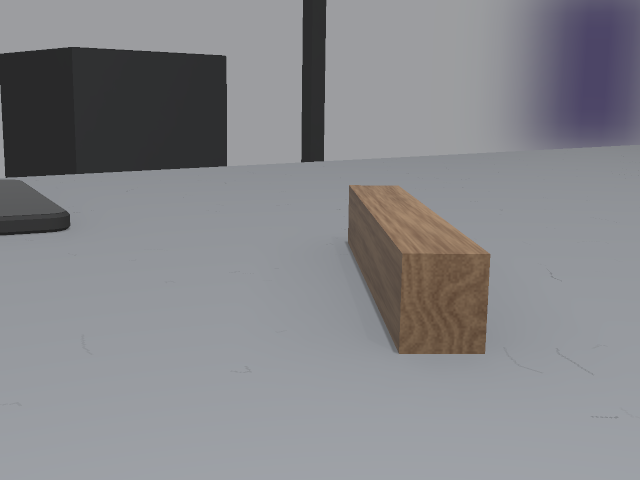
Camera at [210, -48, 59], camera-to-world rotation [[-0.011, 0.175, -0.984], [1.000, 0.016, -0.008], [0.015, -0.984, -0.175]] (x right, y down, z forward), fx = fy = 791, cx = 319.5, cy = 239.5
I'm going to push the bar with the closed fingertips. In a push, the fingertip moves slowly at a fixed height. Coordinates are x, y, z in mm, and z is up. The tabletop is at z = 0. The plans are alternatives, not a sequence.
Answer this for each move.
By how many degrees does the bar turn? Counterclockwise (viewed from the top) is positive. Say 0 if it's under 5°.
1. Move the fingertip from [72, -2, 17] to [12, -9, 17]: 0
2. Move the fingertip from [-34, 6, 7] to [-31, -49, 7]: -33
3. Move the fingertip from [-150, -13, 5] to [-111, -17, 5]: 0
